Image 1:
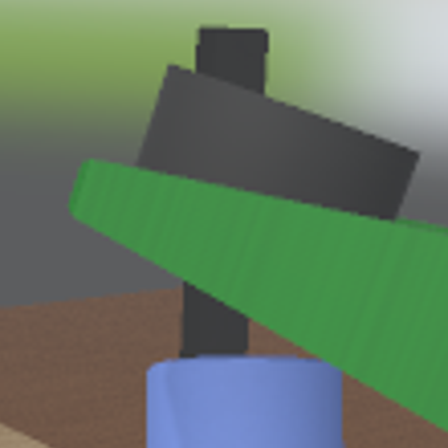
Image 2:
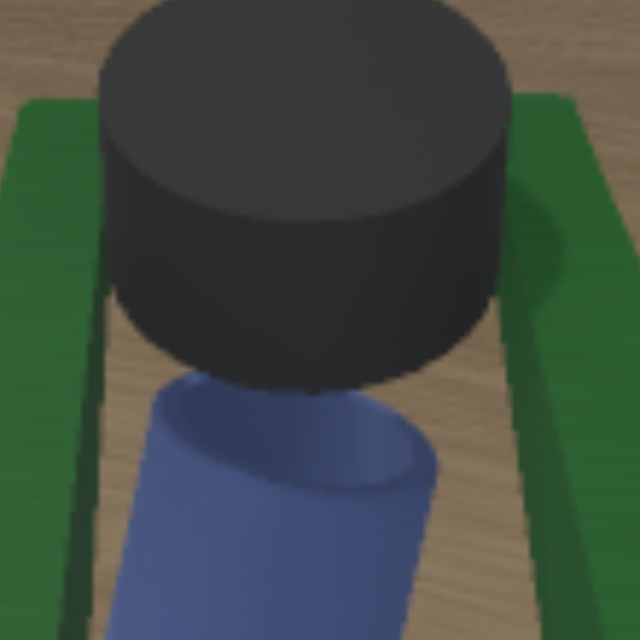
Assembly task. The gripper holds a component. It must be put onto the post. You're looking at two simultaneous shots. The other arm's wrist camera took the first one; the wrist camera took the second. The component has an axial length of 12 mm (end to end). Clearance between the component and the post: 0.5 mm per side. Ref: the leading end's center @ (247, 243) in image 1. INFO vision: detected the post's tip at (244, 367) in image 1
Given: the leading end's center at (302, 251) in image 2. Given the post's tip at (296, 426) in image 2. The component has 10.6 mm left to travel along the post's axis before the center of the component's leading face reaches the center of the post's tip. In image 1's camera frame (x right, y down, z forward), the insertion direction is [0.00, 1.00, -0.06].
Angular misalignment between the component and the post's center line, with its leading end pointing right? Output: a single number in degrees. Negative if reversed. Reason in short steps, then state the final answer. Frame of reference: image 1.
Leading end at (247, 243)
10 mm back along its center line: (286, 131)
If it were straight, that would be at (247, 129)
The difference has a component of 39.4 px right
At about 11.65 px/mm, that's 39.4 / 11.65 = 3.4 mm
Its rear end leans asin(3.4 / 10) = 20° that way, so its leading end points left
=> -20

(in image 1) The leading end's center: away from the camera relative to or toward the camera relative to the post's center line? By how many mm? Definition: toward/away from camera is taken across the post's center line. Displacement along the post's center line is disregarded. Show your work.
Image 1: leading end at (247, 243), post at (244, 367)
Image 2: leading end at (302, 251), post at (296, 426)
Let g be the gap along the axis, d the offset away from image 1's camera, and s the offset to the right in image 1
s ≈ 0.2 mm
In image 1 it looks 10.7 mm out along the axis: 0.99 g - 0.12 d = 10.7
In image 2 it looks -1.8 mm across the axis (right is positive): 0.94 d + 0.34 s = -1.8
Solving: g = 10.6 mm, d = -2.0 mm
=> 2.0 mm toward

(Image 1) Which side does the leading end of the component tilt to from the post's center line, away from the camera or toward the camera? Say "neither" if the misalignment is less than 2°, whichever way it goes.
away

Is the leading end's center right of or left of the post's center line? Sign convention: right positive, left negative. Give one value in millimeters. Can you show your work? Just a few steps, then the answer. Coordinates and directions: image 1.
Leading end at (247, 243), post at (244, 367)
Gap along the axis ≈ 10.6 mm
Pushed straight on, it lands at (247, 364)
Its miss has a component of 2.7 px right
Scale that way ≈ 11.53 px/mm
Offset = 2.7 / 11.53 = 0.2 mm
=> 0.2

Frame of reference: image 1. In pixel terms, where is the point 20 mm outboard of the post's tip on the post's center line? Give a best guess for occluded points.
(244, 142)

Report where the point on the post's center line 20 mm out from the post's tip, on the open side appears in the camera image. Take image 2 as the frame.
(366, 97)

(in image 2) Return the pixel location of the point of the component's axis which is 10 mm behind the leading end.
(303, 113)

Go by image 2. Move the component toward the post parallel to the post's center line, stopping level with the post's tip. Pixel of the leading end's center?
(266, 425)

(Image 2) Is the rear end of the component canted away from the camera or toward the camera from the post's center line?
toward

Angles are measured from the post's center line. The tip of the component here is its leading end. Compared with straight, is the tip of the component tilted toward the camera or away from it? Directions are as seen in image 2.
The tip is tilted 24° away from the camera.

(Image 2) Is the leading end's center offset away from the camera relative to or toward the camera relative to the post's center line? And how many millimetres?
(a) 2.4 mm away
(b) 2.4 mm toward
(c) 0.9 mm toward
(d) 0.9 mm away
c

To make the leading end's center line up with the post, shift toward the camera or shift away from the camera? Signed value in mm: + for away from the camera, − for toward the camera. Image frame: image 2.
0.9
